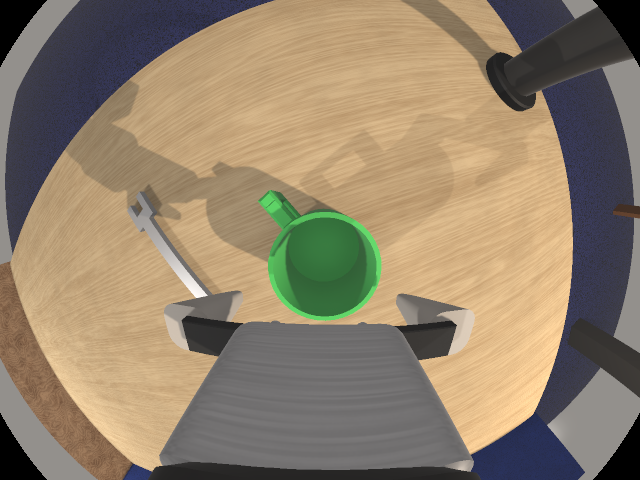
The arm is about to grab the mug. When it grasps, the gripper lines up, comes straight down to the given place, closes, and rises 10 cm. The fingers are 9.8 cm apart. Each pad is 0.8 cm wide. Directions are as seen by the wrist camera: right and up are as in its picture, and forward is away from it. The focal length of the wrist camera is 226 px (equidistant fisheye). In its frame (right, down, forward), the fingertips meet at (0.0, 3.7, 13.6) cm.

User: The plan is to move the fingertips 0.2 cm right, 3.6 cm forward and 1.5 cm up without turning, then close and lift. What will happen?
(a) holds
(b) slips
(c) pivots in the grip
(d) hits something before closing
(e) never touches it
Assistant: a

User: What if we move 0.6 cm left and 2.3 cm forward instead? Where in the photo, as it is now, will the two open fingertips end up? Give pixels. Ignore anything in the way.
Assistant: (244, 289) and (378, 292)

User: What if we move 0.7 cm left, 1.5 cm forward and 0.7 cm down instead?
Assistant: (240, 301) and (379, 304)
